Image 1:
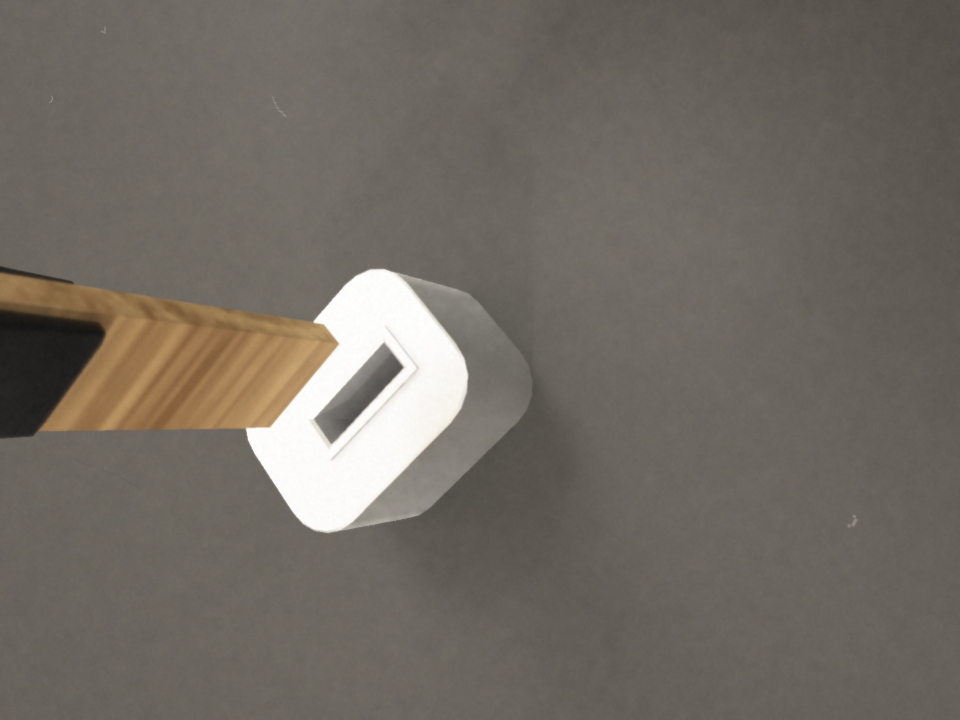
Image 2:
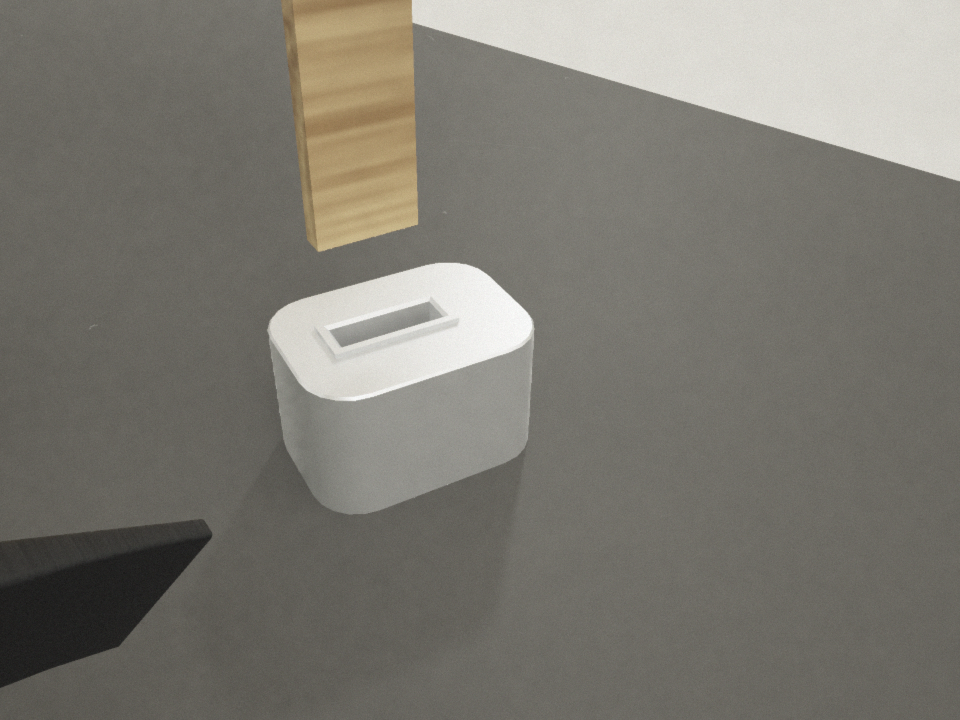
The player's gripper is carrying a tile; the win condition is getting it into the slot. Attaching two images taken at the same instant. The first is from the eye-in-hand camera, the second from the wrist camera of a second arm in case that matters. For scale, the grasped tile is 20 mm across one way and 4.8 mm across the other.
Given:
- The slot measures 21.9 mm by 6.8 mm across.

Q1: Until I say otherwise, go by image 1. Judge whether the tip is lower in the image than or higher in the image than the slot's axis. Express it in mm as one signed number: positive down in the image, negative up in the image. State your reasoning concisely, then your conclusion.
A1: Tip at (297, 376), slot at (355, 393)
Gap along the axis ≈ 20.6 mm
Pushed straight in, it lands at (367, 381)
Its miss has a component of 13.2 px up in the image
Scale that way ≈ 5.28 px/mm
Offset = 13.2 / 5.28 = 2.5 mm
=> -2.5
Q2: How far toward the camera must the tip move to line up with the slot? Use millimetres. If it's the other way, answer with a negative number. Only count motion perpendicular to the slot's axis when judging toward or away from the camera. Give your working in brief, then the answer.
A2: Image 1: tip at (297, 376), slot at (355, 393)
Image 2: tip at (363, 232), slot at (386, 320)
Let g be the gap along the axis, d the offset away from image 1's camera, and s the offset downward in image 1
s ≈ -2.5 mm
In image 1 it looks 9.7 mm out along the axis: 0.58 g + 0.82 d + 0.01 s = 9.7
In image 2 it looks 16.2 mm out along the axis: 0.82 g - 0.21 d + 0.52 s = 16.2
Solving: g = 20.6 mm, d = -2.7 mm
=> -2.7
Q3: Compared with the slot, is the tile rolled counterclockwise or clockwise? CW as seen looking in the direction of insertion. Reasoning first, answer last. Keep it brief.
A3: Across its tip, its midline runs from (263, 417) to (332, 333)
Matched to the slot, that would run from (262, 416) to (334, 335)
So it's rolled about 2° counterclockwise
=> counterclockwise
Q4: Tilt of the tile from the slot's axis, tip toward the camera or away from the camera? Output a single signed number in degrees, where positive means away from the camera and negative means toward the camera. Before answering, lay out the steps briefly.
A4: If it were straight, the tile would be seen about 39° from end-on
It's seen about 39° from end-on
Its back end leans 39 - 39 = 0°
=> 0
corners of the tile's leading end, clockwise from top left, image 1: (324, 323), (341, 344), (270, 428), (256, 407)
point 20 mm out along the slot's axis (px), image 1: (286, 390)
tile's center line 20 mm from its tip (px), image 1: (210, 370)
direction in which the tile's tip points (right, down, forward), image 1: [0.46, 0.06, 0.89]
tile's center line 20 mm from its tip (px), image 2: (356, 128)
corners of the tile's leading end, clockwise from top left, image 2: (307, 240), (405, 214), (418, 225), (318, 252)
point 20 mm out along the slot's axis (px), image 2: (382, 231)
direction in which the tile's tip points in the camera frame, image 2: [-0.01, 0.80, 0.60]
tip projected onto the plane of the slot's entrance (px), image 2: (369, 325)
